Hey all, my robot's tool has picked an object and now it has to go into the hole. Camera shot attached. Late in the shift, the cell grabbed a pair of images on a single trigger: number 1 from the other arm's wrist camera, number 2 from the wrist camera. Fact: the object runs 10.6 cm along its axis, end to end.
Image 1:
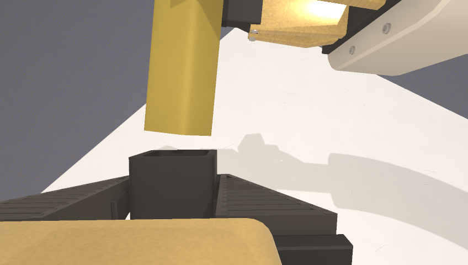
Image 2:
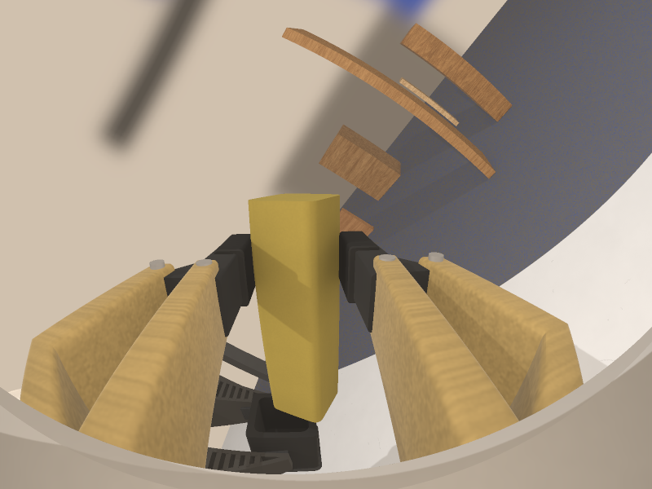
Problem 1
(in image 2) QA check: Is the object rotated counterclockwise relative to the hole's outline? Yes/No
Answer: No

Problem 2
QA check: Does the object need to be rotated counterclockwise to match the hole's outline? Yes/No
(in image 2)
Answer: Yes

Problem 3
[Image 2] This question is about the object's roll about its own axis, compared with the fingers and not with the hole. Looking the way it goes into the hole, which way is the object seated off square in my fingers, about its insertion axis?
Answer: Clockwise

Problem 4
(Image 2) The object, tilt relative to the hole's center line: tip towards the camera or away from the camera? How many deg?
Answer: 6° away
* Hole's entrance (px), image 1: [178, 152]
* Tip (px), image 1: [178, 133]
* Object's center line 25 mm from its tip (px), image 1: [182, 87]
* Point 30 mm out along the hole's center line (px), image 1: [177, 92]
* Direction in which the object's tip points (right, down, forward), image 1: [-0.09, 0.99, 0.04]
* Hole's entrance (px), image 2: [282, 413]
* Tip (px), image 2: [306, 398]
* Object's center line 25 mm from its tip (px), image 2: [304, 365]
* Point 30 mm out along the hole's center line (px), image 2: [276, 373]
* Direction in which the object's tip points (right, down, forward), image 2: [0.02, 0.97, 0.25]
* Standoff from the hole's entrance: 10 mm
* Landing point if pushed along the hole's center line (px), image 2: [307, 410]
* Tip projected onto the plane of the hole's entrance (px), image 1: [179, 150]
